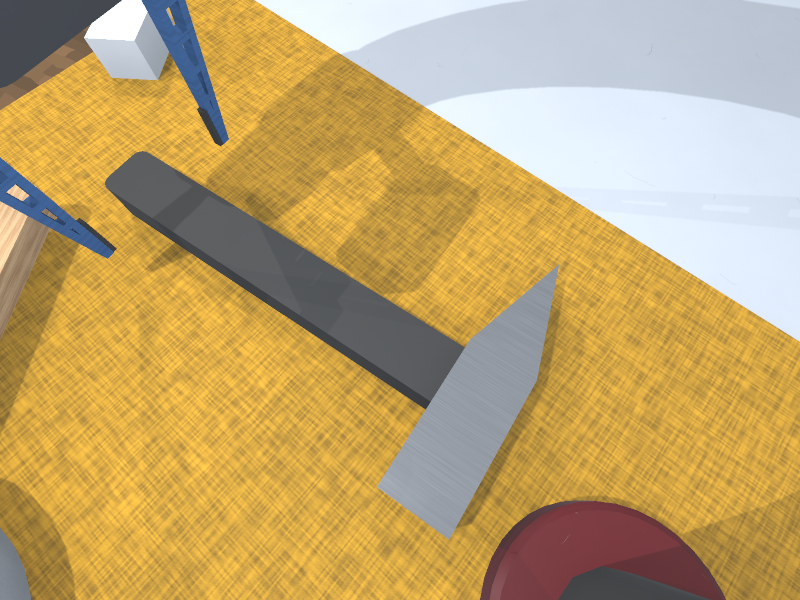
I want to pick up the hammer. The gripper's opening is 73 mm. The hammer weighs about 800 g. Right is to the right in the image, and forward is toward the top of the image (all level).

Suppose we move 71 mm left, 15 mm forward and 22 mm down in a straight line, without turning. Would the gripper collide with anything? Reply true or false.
true
